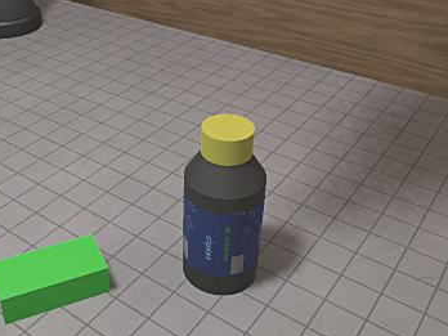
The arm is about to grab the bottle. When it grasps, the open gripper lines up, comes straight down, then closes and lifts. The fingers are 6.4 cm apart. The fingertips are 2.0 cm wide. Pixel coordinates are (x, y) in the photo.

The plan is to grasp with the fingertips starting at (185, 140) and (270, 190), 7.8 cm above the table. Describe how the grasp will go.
It's held firmly, and lifts cleanly.
